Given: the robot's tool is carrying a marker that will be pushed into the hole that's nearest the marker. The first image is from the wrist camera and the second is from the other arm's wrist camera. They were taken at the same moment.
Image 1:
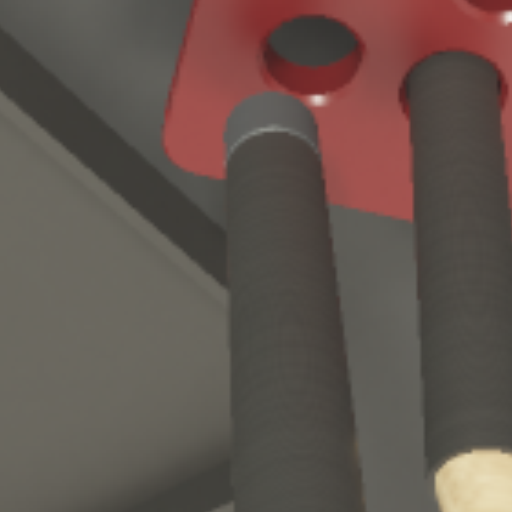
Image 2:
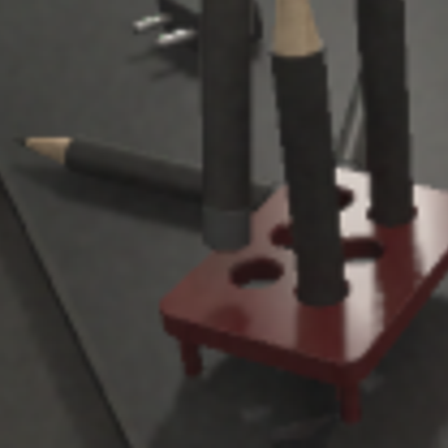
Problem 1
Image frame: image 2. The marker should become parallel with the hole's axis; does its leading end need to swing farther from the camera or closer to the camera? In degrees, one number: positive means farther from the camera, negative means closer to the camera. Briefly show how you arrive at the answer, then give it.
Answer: If it were straight, the marker would be seen about 57° from end-on
It's seen about 66° from end-on
Its tail end leans 66 - 57 = 9° farther from the camera, so its leading end points closer to the camera
=> 9
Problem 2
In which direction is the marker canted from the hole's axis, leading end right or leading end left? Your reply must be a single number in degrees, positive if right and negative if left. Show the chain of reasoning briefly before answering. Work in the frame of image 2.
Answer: Leading end at (227, 244)
50 mm back along its center line: (226, 43)
If it were straight, that would be at (197, 56)
The difference has a component of 30.6 px right
At about 4.52 px/mm, that's 30.6 / 4.52 = 6.8 mm
Its tail end leans asin(6.8 / 50) = 8° that way, so its leading end points left
=> -8
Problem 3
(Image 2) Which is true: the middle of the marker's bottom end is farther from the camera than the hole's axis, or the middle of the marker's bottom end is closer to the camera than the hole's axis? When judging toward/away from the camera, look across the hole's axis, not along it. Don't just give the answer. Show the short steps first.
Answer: Image 2: leading end at (227, 244), hole at (256, 272)
Image 1: leading end at (270, 130), hole at (312, 60)
Let g be the gap along the axis, d the offset away from image 2's camera, and s the offset to the right in image 2
s ≈ -5.9 mm
In image 2 it looks 7.9 mm out along the axis: 0.83 g + 0.56 d + 0.01 s = 7.9
In image 1 it looks 8.8 mm out along the axis: 0.6 g - 0.74 d - 0.31 s = 8.8
Solving: g = 10.3 mm, d = -1.1 mm
=> closer
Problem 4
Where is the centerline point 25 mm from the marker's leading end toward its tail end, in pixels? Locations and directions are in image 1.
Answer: (278, 234)
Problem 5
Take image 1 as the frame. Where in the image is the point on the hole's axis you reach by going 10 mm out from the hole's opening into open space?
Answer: (311, 109)
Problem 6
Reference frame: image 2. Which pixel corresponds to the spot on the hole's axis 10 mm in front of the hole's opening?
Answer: (251, 239)
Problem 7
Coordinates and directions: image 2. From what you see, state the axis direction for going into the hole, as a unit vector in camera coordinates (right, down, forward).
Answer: [0.02, 0.82, 0.57]
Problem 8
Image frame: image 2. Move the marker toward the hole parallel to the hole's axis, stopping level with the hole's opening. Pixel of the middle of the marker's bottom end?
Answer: (232, 278)
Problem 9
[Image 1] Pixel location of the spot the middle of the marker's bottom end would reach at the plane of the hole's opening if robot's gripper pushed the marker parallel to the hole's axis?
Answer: (273, 79)
